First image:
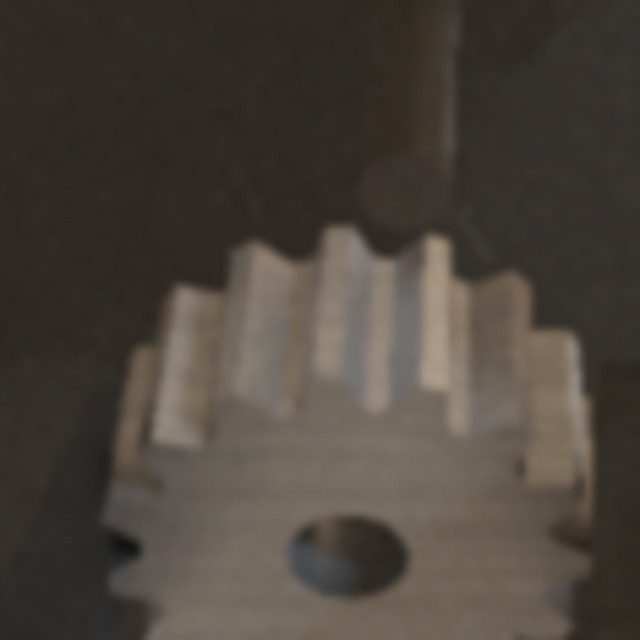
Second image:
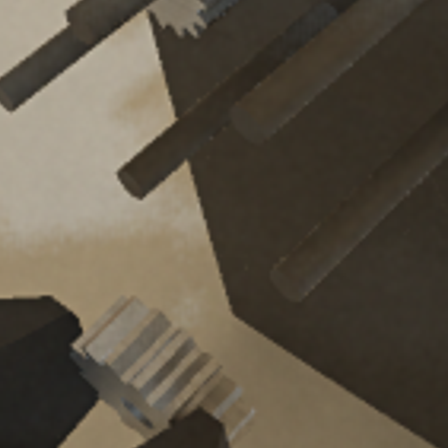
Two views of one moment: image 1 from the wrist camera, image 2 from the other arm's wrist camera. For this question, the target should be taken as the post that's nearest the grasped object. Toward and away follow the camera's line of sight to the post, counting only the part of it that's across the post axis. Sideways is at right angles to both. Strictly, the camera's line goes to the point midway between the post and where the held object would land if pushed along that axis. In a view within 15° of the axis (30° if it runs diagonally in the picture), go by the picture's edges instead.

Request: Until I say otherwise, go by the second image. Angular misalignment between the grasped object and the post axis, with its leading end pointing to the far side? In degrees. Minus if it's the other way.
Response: -3
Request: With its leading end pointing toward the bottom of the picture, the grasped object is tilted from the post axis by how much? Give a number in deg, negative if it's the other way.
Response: -2
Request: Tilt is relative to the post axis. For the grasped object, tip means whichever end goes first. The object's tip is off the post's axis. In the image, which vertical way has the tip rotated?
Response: Up
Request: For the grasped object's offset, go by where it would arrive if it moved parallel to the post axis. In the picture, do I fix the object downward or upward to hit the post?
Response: Fix it downward in the picture.
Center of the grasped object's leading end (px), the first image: (358, 399)
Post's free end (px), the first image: (404, 192)
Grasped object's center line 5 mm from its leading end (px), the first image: (352, 488)
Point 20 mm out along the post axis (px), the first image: (388, 484)
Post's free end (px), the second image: (284, 285)
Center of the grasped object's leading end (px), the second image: (186, 361)
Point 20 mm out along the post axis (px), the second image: (170, 397)
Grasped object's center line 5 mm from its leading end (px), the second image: (157, 391)
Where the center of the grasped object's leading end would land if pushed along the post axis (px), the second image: (274, 276)
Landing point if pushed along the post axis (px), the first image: (374, 184)
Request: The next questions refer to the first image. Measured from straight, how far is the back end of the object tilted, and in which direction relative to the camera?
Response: 4°, away from the camera
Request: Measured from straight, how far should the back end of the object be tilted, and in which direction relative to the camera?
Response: 4°, toward the camera
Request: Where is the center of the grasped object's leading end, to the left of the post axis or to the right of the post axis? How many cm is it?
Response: Left, 0.16 cm
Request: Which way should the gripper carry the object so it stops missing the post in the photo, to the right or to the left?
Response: It should carry it to the right.
